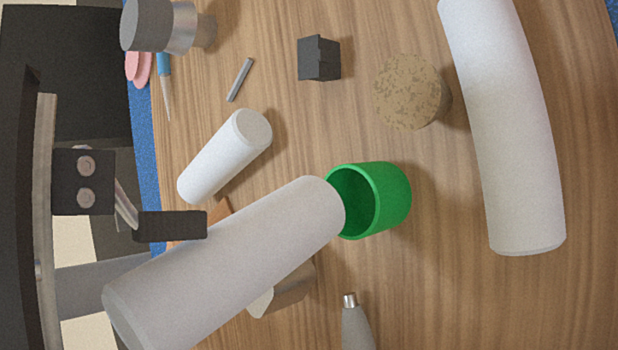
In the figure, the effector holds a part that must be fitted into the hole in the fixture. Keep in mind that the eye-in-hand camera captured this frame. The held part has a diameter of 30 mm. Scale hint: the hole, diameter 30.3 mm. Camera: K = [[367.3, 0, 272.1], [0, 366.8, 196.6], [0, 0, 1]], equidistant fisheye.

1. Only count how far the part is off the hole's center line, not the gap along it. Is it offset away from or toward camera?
Away
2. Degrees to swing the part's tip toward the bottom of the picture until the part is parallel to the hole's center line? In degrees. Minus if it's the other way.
+16
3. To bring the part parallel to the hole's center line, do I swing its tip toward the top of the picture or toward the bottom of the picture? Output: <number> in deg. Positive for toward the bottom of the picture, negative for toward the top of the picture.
+16
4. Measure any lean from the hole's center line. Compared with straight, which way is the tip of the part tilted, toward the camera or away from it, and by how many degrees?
Away from the camera, 2°
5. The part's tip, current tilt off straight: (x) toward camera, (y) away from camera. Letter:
y
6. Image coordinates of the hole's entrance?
(347, 202)
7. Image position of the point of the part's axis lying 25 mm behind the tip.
(281, 230)
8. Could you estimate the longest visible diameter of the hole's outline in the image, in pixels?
69
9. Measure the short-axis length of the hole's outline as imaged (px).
53
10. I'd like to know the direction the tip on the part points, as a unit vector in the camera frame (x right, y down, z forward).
[0.66, -0.37, 0.65]
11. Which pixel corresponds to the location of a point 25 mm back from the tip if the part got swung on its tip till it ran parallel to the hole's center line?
(274, 214)
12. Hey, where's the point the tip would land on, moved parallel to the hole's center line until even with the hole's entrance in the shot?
(330, 203)
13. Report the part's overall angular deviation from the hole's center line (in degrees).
16
